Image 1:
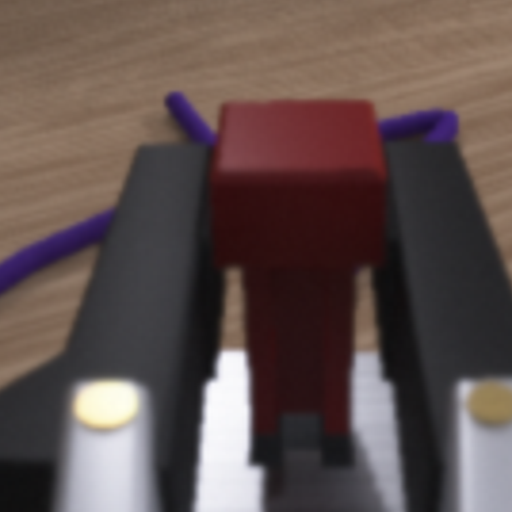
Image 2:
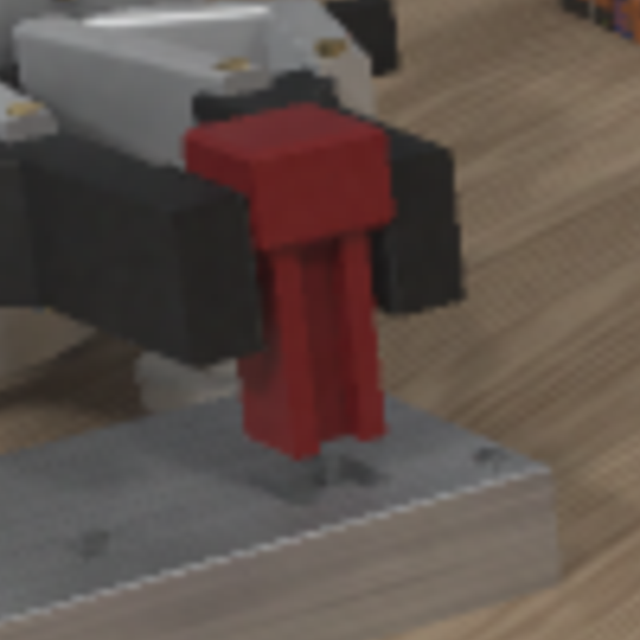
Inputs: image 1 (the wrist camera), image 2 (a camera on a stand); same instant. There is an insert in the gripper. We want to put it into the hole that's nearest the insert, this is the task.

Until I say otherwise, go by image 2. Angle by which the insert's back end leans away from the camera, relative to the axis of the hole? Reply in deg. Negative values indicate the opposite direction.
0
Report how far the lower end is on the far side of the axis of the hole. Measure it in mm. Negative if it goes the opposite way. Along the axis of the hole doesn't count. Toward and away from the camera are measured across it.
0.0
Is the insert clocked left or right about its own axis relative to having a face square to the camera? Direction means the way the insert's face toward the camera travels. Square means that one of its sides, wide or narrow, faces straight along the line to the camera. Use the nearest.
right
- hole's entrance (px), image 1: [300, 431]
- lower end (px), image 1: [300, 400]
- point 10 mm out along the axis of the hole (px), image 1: [300, 376]
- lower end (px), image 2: [316, 437]
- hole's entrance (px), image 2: [320, 479]
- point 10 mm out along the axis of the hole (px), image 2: [311, 404]
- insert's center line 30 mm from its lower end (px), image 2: [290, 204]
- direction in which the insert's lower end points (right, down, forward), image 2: [0.06, 0.92, 0.39]
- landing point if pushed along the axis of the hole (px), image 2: [320, 479]
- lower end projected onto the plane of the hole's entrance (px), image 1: [300, 430]
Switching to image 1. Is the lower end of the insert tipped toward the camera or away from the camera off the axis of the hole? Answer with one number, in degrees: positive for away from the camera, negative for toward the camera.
0
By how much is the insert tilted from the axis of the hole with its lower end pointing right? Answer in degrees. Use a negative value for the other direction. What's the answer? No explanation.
0
